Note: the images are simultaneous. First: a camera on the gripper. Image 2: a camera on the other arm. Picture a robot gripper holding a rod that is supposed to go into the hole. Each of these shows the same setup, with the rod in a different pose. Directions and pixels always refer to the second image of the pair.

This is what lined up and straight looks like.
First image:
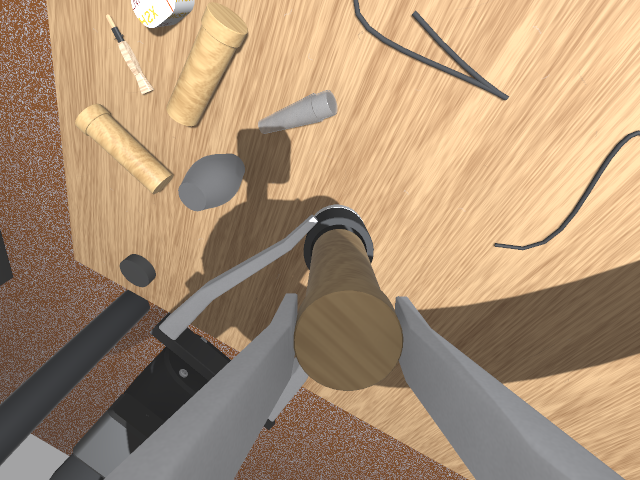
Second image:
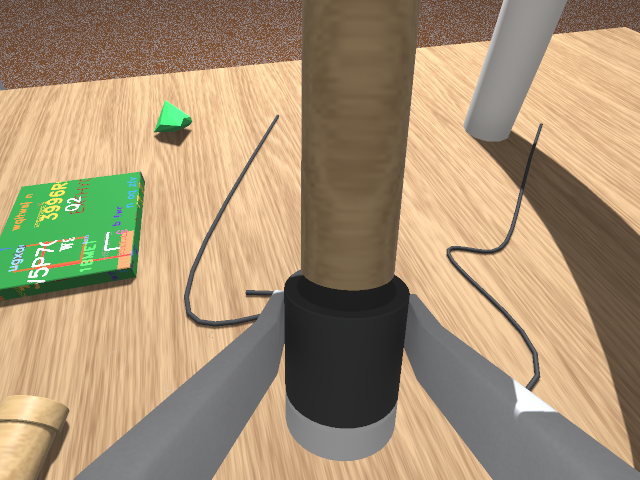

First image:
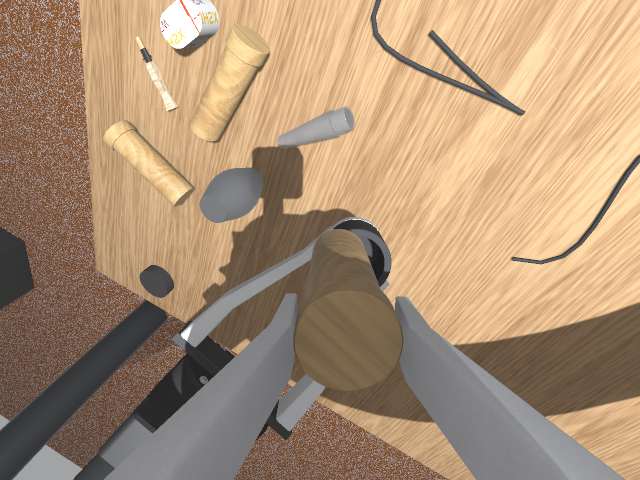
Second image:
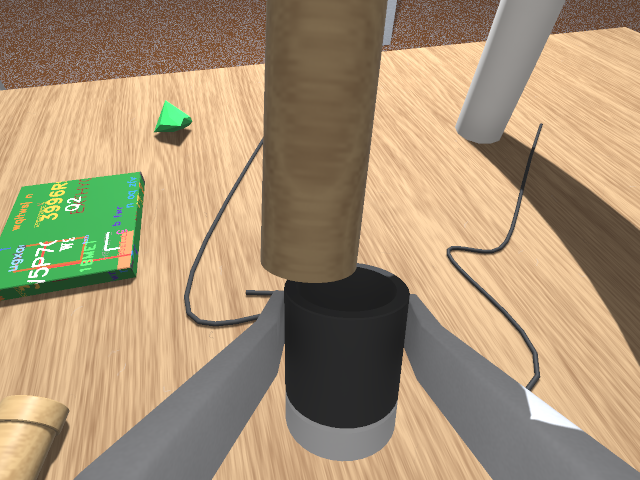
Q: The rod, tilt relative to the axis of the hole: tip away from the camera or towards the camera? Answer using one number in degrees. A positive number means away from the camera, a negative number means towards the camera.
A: 0
